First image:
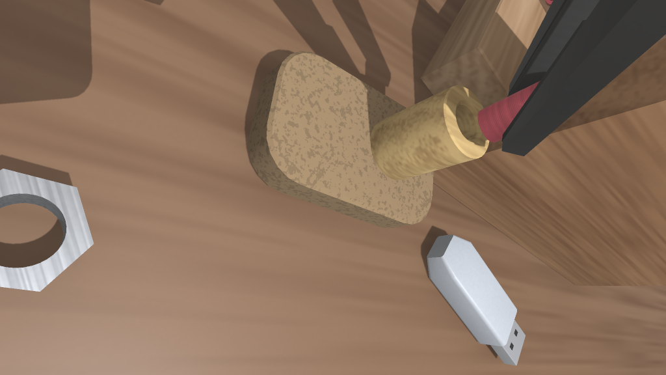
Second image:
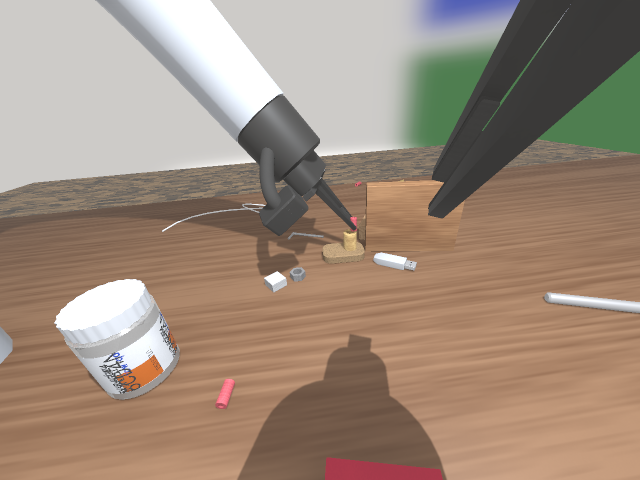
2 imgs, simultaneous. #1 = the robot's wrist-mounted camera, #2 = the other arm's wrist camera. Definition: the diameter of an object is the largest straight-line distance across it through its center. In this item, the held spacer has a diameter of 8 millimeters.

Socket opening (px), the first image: [469, 121]
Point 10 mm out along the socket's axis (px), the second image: [349, 224]
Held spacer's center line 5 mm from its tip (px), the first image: [508, 116]
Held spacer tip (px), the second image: [353, 230]
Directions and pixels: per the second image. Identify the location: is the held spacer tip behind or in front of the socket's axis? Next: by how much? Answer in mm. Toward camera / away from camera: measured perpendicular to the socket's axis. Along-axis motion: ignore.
Behind, 0.9 mm
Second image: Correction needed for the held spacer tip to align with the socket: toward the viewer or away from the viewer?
Toward
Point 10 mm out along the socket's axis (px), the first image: [512, 104]
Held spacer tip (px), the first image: [487, 126]
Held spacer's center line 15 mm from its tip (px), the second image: [353, 219]
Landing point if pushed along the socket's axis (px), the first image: [481, 128]
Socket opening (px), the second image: [349, 231]
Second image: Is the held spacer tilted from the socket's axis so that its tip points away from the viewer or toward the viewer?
Toward
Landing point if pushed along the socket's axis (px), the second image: [353, 231]
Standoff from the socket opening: 1.6 mm
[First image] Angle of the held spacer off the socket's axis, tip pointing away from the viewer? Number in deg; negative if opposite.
-4.8
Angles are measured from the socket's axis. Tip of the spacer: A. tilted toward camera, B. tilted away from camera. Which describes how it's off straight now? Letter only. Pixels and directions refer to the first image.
A
